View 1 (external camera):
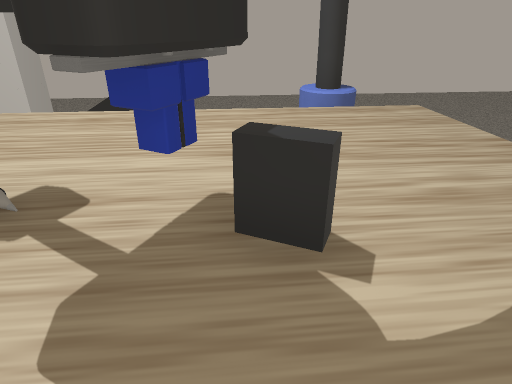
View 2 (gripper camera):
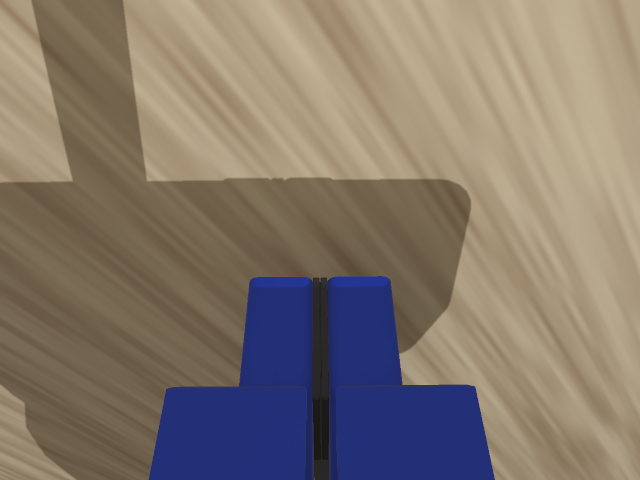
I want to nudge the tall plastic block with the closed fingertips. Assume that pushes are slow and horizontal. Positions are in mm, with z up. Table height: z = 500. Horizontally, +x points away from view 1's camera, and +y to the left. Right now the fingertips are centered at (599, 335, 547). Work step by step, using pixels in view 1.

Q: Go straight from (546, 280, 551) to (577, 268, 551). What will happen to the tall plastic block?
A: Center of mass: (284, 185)
Path: (265, 173) to (286, 150)
The push is 51 mm up, and the edge of the base is 11 mm past the center of mass.
Tipping takes table friction over about 0.2, and most tables have more.
Answer: It starts to tip over.
